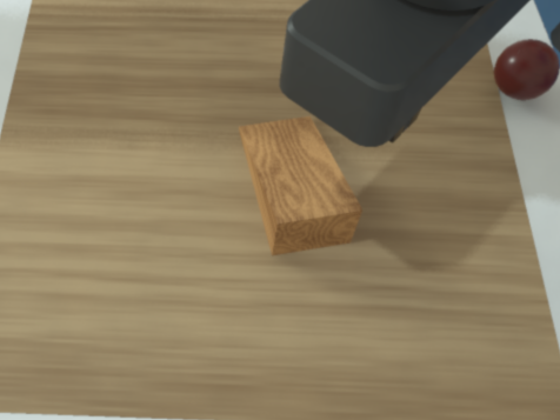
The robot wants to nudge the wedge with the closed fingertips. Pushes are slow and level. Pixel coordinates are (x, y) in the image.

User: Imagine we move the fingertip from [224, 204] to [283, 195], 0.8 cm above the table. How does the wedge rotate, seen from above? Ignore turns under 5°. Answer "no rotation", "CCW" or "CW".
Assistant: no rotation
